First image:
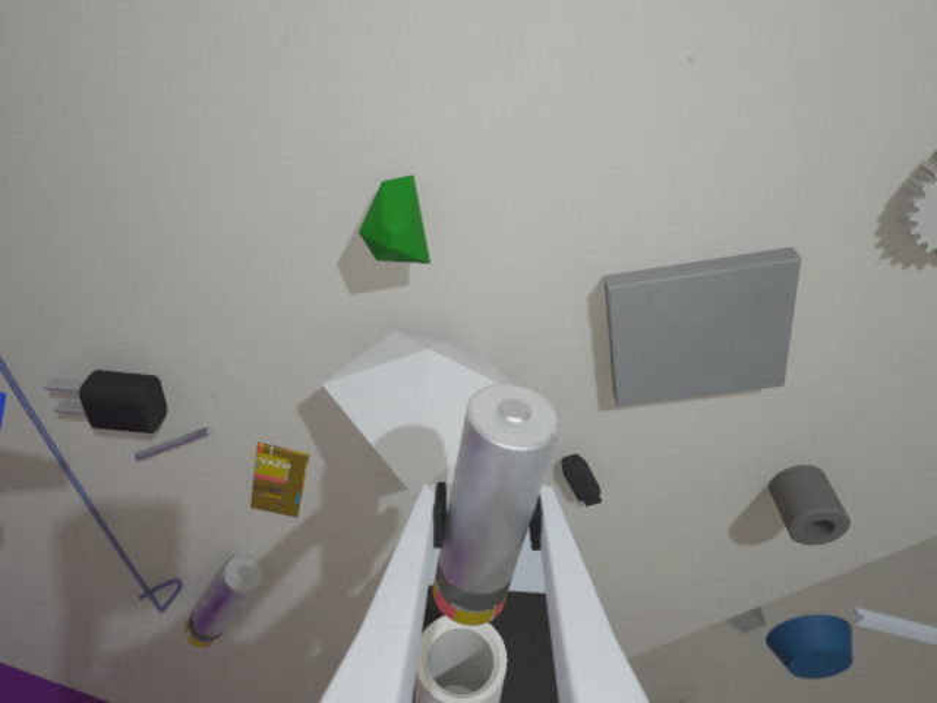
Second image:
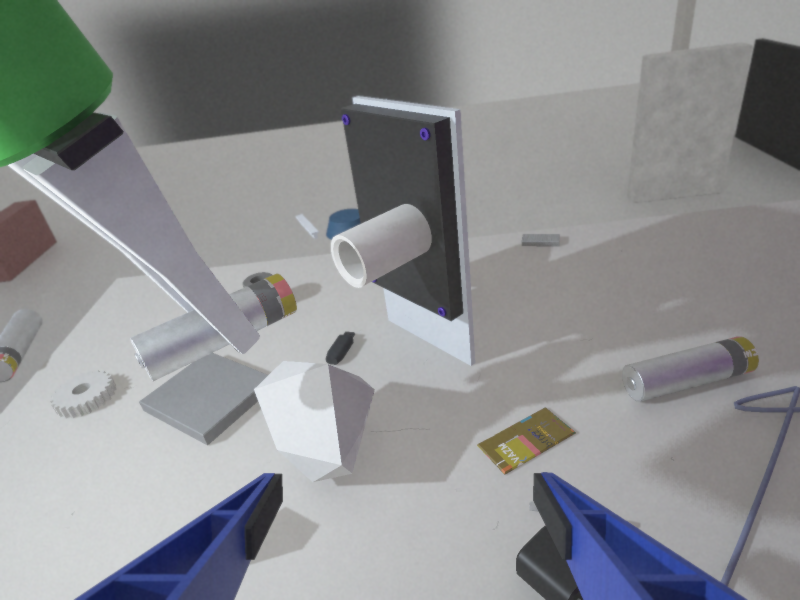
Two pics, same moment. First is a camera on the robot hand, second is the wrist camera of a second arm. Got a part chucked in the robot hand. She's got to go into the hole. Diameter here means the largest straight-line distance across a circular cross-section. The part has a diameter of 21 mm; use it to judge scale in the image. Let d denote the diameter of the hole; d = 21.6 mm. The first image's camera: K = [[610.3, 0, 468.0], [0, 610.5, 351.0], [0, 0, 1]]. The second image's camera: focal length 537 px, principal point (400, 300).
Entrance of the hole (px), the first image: (461, 656)
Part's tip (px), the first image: (469, 591)
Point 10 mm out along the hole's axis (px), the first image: (462, 641)
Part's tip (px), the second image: (286, 292)
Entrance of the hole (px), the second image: (348, 261)
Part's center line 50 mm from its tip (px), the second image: (186, 339)
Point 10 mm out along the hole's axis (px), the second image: (332, 269)
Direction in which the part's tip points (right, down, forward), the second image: [0.79, -0.41, 0.45]
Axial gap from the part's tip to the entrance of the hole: 38 mm
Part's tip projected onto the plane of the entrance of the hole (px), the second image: (347, 261)
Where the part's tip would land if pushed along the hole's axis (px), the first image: (461, 656)
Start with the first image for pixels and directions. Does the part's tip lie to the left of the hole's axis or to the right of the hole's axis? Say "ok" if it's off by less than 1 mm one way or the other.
ok
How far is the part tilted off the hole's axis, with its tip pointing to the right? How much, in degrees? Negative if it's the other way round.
-4.6
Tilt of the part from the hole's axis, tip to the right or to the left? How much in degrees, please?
Left, 4.6 deg
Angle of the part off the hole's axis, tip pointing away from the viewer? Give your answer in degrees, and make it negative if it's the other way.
-0.8
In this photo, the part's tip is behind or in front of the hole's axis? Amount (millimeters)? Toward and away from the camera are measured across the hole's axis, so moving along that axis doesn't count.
0 mm
